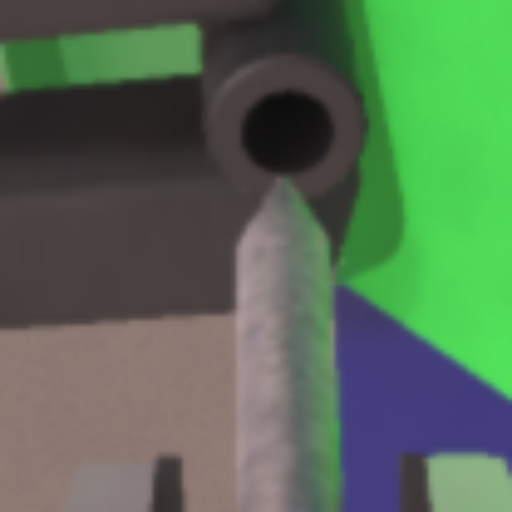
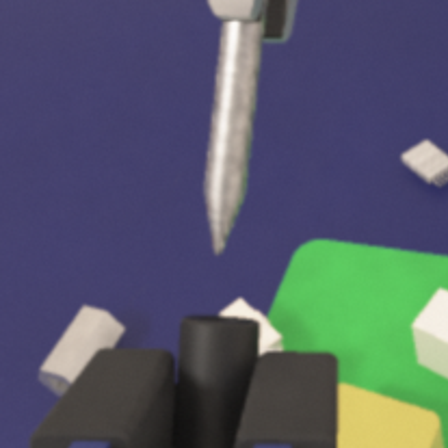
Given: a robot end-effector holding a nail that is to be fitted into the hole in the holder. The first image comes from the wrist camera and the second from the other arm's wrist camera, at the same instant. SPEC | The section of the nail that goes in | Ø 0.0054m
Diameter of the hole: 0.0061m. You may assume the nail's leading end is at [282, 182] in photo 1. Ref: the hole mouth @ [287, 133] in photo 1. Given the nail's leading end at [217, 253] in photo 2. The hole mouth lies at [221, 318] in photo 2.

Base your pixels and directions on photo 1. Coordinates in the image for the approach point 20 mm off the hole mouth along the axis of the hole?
[307, 285]
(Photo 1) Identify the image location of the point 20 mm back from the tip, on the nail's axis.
[287, 366]
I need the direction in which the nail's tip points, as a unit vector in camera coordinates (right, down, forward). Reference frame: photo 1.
[-0.01, -0.62, 0.78]
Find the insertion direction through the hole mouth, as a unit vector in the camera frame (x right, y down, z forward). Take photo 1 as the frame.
[-0.06, -0.58, 0.81]
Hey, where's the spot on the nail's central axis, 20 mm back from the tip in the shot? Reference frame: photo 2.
[234, 103]
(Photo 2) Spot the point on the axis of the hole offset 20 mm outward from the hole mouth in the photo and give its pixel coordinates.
[231, 168]
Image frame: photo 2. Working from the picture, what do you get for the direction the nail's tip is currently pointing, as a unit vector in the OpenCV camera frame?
[-0.11, 0.99, 0.00]
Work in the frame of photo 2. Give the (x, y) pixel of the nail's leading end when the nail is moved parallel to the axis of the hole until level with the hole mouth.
[213, 318]
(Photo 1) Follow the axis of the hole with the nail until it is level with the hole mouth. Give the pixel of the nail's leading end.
[275, 121]
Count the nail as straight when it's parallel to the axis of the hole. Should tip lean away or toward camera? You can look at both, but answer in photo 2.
toward
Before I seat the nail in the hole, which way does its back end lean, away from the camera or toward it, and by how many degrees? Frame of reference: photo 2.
Toward the camera, by 3 degrees.
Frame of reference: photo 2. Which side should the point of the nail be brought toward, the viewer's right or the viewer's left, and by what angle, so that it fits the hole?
The viewer's right, 2°
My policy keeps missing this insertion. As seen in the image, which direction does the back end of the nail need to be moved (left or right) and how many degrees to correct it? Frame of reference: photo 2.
Left, 2 degrees
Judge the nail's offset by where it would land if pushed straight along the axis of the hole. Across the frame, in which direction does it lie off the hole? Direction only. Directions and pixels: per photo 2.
left
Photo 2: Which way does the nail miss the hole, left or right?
left
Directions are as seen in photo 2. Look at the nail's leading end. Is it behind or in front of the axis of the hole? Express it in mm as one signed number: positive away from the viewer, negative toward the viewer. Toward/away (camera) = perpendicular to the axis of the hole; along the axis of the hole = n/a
-0.5
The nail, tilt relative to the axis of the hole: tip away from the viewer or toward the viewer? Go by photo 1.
toward
